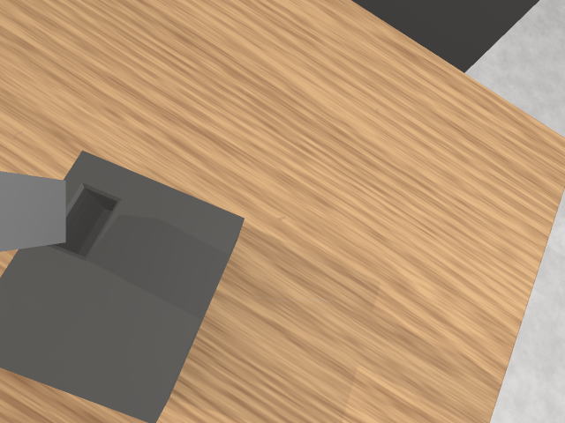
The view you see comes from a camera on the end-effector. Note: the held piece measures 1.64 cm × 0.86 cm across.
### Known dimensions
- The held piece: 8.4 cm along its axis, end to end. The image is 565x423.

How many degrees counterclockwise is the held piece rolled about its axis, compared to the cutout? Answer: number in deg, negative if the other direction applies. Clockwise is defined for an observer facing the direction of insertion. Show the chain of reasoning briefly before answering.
Across its tip, its midline runs from (49, 242) to (49, 180)
Matched to the cutout, that would run from (37, 240) to (61, 182)
So it's rolled about 22° counterclockwise
Final answer: 22

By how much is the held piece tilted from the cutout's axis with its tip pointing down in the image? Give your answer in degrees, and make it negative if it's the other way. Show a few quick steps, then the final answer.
Tip at (49, 211)
10 mm back along its center line: (22, 211)
If it were straight, that would be at (31, 199)
The difference has a component of 11.6 px down in the image
At about 4.1 px/mm, that's 11.6 / 4.1 = 2.8 mm
Its back end leans asin(2.8 / 10) = 16° that way, so its tip points up in the image
Final answer: -16

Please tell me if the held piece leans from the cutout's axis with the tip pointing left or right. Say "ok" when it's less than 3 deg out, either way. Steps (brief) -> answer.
Tip at (49, 211)
10 mm back along its center line: (22, 211)
If it were straight, that would be at (31, 199)
The difference has a component of 8.3 px left
At about 4.67 px/mm, that's 8.3 / 4.67 = 1.8 mm
Its back end leans asin(1.8 / 10) = 10° that way, so its tip points right
Final answer: right

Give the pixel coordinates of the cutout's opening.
(83, 220)

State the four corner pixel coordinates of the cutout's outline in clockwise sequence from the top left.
(83, 186), (116, 200), (84, 256), (48, 242)

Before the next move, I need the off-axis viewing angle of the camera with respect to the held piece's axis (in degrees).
33 deg

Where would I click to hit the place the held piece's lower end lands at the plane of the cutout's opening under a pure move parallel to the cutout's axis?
(63, 220)

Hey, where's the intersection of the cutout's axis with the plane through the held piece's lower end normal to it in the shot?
(72, 211)
